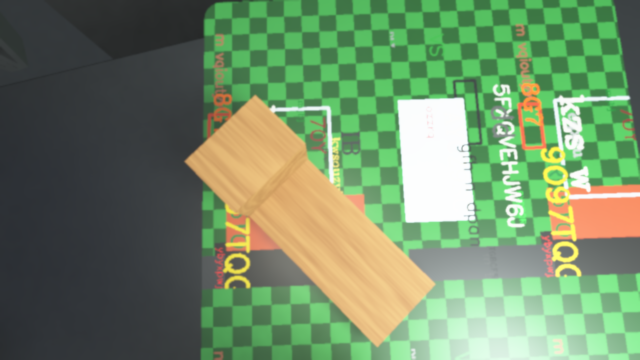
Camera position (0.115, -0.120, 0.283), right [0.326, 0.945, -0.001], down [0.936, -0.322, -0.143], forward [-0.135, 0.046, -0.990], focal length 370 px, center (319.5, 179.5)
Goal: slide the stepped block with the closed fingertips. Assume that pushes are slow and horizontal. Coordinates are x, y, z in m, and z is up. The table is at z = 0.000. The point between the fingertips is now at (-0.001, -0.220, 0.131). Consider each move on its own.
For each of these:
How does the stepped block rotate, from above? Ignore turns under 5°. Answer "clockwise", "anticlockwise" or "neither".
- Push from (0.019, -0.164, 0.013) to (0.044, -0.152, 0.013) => neither
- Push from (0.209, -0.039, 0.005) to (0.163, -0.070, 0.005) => neither
